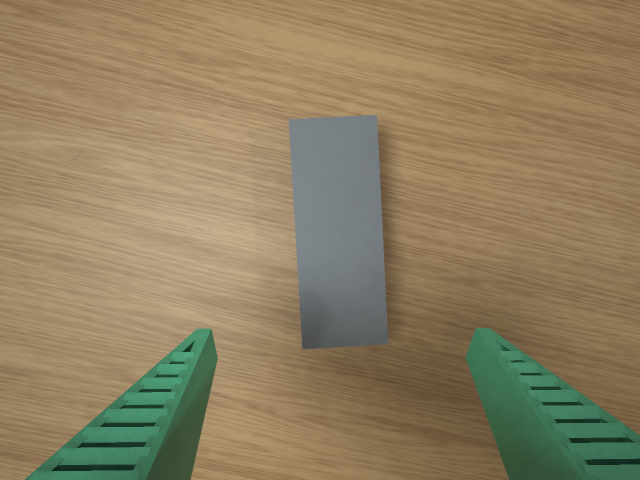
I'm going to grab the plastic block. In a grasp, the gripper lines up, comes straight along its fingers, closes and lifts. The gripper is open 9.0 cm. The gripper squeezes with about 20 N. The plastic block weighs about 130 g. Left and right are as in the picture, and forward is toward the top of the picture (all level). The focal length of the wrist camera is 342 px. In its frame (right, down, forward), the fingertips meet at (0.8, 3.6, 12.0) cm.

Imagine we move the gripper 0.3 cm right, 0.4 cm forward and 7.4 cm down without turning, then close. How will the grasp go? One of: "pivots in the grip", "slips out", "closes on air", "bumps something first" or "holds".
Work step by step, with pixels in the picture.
Open fingertips: (256, 290) and (415, 290)
Their height above the table: 1.1 cm
Way in: clear.
The fingers overlap it by 2.2 cm from their tips.
Width at the pads: 4.5 cm
Once gripped, the pads press on it head-on.
Weight: about 130 g
Center of mass: (337, 233)
The pads can hold that.
Answer: holds

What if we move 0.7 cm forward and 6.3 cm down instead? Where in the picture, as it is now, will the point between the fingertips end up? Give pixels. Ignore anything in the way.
(332, 290)

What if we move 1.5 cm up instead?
(348, 359)
